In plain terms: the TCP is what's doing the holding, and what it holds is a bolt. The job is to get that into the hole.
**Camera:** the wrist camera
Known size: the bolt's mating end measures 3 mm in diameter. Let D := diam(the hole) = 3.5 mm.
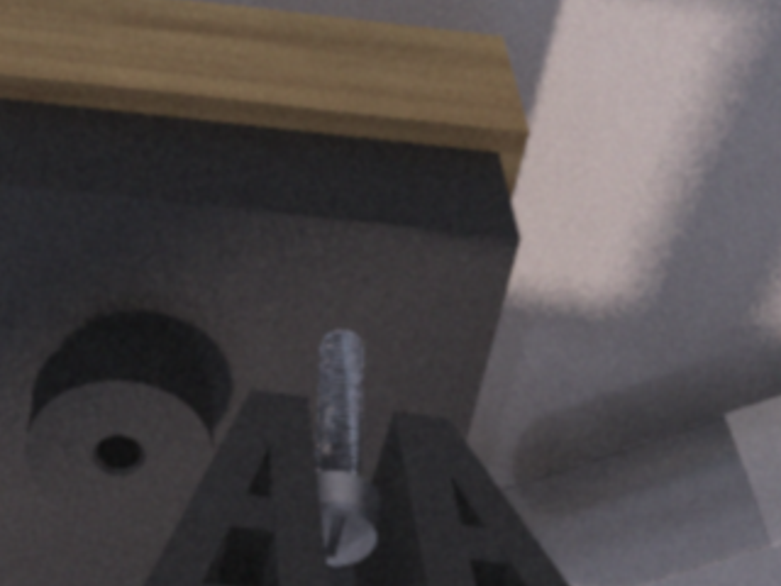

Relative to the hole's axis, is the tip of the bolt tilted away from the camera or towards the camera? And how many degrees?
Towards, 4°
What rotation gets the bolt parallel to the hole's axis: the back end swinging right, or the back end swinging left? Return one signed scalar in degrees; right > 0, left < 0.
4
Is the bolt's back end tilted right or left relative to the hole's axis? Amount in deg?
Left, 4°
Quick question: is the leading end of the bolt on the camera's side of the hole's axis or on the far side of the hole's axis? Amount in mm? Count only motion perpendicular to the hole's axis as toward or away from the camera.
Camera's side, 17 mm
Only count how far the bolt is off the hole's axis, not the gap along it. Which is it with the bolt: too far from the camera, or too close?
Too close to the camera, 17 mm.
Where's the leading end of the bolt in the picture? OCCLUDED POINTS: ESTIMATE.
[342, 345]
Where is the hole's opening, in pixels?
[119, 455]
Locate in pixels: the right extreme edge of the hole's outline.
[141, 455]
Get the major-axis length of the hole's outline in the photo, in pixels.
44 px
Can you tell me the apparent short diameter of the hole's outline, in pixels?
33 px
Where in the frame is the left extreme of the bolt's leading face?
[321, 344]
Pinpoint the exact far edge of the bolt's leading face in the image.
[341, 361]
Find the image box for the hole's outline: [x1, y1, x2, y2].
[97, 438, 141, 472]
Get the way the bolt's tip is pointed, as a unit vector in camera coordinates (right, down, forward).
[0.08, -0.66, 0.74]
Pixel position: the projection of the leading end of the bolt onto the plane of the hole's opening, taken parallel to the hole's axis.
[336, 283]
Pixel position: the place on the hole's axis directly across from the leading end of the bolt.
[114, 521]
